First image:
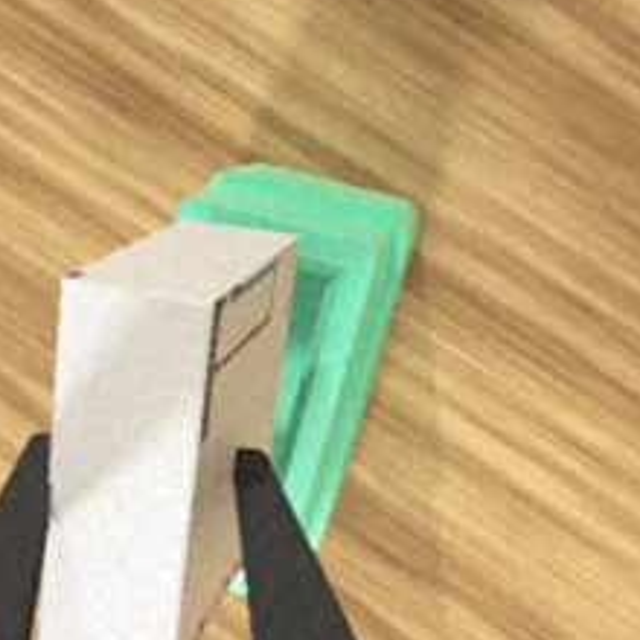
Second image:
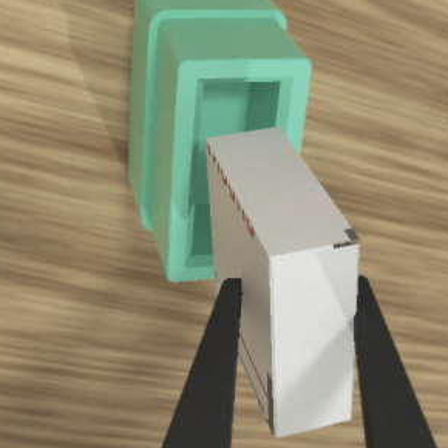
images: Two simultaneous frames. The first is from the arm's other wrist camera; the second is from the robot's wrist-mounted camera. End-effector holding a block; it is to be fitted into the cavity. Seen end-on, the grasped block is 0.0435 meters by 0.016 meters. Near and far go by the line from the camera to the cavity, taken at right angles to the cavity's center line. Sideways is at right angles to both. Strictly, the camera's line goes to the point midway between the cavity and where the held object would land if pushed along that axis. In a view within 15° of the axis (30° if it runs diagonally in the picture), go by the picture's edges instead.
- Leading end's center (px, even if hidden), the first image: (223, 382)
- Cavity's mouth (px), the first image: (230, 408)
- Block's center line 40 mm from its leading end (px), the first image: (132, 476)
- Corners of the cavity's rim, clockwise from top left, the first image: (210, 246), (326, 278), (249, 560), (144, 526)
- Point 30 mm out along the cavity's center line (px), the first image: (176, 468)
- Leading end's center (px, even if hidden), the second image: (245, 219)
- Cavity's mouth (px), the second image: (236, 176)
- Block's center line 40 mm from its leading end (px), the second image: (305, 331)
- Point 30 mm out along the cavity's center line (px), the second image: (274, 254)
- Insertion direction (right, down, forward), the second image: [-0.29, -0.50, 0.82]
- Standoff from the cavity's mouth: 8.3 mm
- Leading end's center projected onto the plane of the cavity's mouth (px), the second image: (236, 199)
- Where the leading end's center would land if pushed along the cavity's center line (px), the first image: (236, 369)
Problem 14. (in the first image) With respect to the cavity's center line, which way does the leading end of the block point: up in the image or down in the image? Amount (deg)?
Up, 2°
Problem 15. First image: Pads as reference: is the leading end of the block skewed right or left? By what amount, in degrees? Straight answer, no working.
Right, 18°
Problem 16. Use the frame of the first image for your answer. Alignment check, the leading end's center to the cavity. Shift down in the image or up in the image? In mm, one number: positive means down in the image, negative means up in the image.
6.0
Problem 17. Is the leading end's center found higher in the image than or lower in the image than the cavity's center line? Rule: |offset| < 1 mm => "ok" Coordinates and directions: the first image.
Higher
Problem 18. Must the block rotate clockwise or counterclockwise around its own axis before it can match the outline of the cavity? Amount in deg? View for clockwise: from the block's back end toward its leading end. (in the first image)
Clockwise, 7°
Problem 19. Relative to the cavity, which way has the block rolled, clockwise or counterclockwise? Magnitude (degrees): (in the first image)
Counterclockwise, 7°
